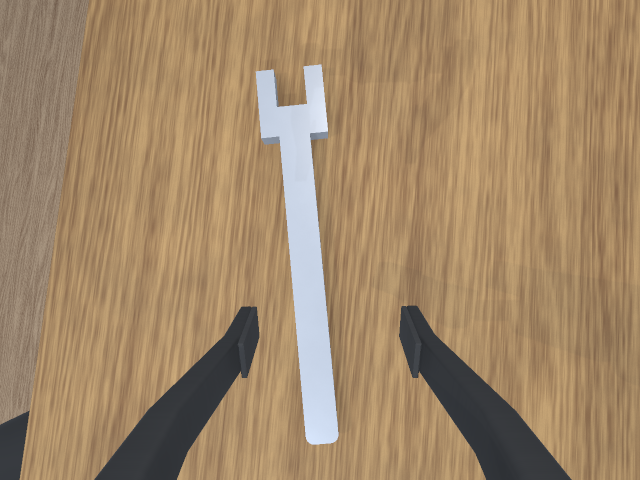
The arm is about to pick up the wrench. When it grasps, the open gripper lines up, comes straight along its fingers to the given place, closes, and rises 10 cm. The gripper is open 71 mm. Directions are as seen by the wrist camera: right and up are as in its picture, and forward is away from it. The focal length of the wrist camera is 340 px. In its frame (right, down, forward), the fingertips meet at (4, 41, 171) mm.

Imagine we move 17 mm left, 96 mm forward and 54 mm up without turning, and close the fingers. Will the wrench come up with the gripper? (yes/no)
yes

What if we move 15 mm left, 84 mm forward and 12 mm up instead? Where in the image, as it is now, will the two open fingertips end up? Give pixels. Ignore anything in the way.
(258, 279) and (353, 278)

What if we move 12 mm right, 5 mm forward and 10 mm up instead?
(283, 300) and (421, 300)

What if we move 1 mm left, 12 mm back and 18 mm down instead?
(252, 365) and (404, 365)

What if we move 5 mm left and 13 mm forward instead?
(253, 315) and (384, 314)

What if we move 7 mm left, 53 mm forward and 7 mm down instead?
(263, 313) and (371, 312)

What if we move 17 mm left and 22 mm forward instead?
(235, 312) and (360, 311)

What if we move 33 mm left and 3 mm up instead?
(194, 316) and (334, 315)

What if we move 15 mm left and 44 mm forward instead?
(247, 304) and (359, 304)
